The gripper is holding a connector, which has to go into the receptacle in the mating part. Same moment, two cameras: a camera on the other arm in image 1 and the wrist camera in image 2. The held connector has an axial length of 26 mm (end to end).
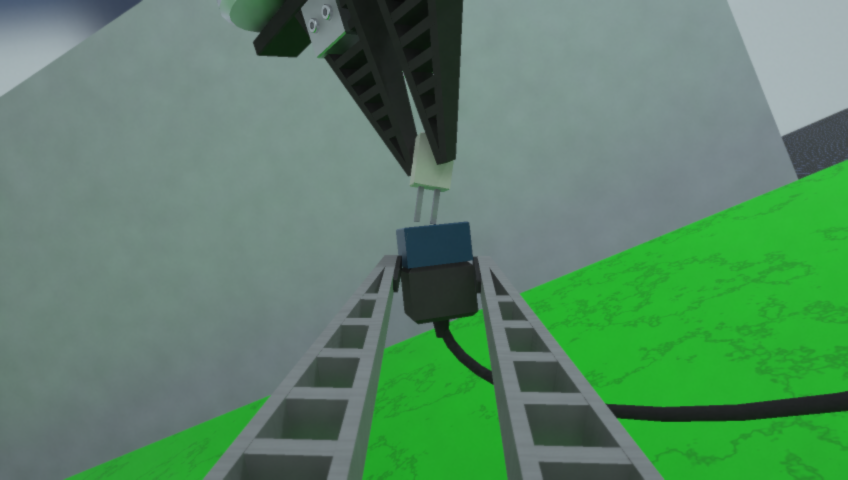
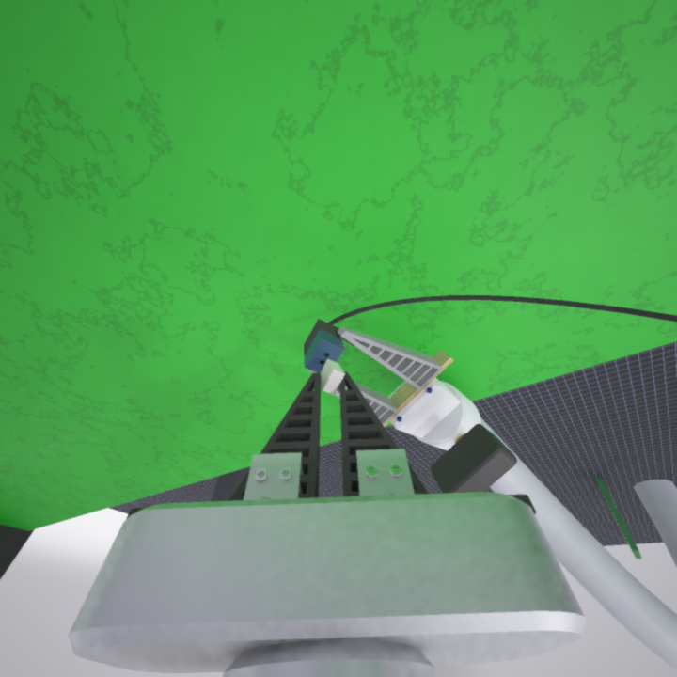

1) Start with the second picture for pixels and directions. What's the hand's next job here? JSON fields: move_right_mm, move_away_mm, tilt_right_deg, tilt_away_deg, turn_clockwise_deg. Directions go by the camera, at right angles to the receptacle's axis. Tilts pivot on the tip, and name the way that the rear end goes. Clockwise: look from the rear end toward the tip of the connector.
{"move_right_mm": 0.3, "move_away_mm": -2.4, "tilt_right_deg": -7, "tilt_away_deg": 12, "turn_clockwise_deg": 1}
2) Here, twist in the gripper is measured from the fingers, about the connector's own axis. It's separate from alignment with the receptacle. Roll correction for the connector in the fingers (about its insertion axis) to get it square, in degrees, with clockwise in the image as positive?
-28°
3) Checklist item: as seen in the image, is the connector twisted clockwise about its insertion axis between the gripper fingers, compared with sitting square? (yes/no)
Yes
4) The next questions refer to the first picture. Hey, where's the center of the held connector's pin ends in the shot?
(424, 222)
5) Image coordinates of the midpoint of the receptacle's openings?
(431, 225)
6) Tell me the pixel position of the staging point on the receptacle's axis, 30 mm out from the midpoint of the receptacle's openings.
(420, 126)
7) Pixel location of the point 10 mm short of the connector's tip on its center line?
(429, 190)
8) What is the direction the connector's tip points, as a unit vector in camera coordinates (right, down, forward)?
[-0.13, 0.99, -0.05]
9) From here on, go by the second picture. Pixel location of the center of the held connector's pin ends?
(324, 363)
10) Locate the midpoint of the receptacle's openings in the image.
(324, 358)
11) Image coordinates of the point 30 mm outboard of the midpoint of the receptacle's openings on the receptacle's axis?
(328, 393)
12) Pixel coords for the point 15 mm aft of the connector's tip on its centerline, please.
(329, 373)
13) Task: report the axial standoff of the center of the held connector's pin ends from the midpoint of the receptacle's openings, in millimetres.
1.0
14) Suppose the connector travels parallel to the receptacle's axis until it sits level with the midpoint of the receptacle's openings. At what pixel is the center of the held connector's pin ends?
(324, 362)
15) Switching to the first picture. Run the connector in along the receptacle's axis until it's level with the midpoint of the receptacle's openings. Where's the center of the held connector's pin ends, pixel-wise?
(425, 225)
